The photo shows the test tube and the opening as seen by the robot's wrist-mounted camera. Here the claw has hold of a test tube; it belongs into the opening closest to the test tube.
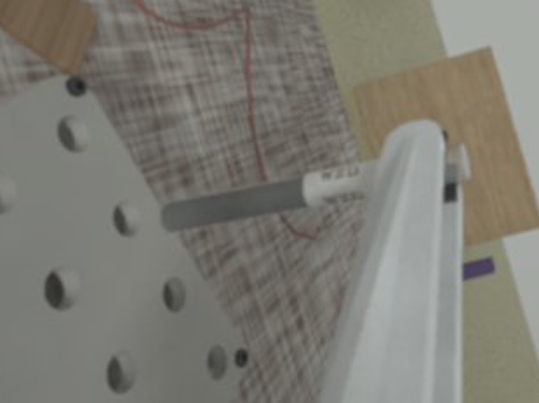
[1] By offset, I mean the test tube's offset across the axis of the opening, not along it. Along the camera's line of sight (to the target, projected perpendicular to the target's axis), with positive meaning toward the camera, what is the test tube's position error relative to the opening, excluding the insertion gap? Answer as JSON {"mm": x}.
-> {"mm": -2.3}
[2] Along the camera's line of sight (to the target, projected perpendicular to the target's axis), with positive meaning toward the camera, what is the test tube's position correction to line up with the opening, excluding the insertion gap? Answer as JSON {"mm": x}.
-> {"mm": 2.3}
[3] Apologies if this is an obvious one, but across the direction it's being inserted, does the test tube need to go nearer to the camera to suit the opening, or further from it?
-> nearer
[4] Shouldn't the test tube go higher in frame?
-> Yes
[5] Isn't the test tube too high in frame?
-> No
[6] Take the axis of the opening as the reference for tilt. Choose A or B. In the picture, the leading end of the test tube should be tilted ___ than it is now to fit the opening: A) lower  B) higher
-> A
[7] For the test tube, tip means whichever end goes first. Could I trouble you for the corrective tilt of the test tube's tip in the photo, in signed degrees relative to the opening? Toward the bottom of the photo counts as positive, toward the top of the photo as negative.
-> +4°
